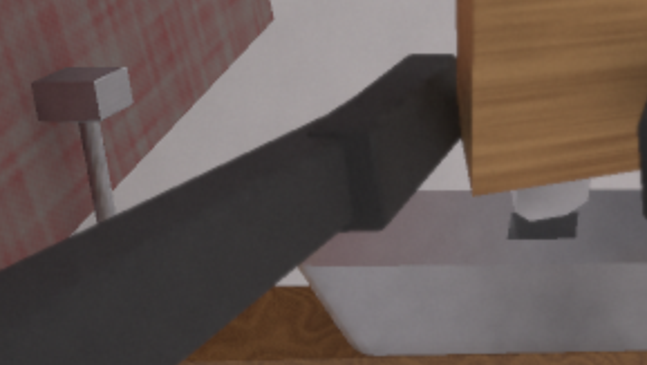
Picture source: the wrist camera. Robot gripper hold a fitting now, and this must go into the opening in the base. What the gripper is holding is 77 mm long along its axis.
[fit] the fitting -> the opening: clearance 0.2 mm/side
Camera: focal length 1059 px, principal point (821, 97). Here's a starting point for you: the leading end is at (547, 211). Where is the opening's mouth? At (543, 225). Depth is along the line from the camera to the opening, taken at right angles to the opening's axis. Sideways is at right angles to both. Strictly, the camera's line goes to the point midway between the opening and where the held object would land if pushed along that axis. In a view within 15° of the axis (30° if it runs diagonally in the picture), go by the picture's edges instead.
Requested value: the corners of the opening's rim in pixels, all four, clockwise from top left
(511, 212), (578, 211), (575, 238), (507, 239)
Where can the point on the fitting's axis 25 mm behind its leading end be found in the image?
(554, 137)
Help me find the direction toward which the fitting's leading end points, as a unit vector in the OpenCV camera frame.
[-0.25, 0.61, 0.75]
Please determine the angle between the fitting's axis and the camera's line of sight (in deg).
31.6°
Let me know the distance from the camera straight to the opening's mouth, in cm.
23.2 cm
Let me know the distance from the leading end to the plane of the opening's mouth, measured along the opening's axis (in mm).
14.4 mm
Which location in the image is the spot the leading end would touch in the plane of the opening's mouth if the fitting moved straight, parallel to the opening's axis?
(556, 247)
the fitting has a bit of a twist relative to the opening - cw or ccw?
ccw
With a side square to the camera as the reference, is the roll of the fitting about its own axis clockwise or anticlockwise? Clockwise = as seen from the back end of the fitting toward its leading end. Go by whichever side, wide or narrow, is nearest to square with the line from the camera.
Anticlockwise
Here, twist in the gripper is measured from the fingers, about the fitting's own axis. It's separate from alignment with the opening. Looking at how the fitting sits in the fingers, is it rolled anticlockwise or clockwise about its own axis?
Anticlockwise
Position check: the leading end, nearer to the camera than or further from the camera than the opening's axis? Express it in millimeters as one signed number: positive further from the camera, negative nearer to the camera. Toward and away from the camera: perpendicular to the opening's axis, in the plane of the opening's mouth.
-6.0
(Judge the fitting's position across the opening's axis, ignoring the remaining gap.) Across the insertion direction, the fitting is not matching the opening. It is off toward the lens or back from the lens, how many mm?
Toward the lens, 6.0 mm.
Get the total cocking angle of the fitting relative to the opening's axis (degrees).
10.8°
